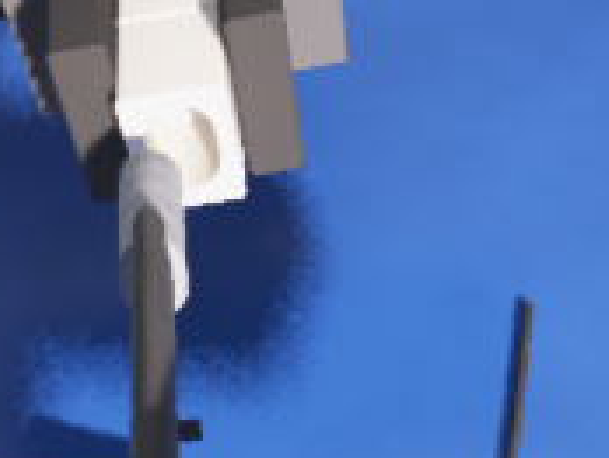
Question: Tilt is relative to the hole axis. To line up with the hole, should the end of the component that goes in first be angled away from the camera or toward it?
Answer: toward

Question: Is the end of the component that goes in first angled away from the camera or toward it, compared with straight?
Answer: away

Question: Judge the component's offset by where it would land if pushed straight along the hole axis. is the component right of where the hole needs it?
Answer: no

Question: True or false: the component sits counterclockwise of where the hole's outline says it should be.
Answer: False.
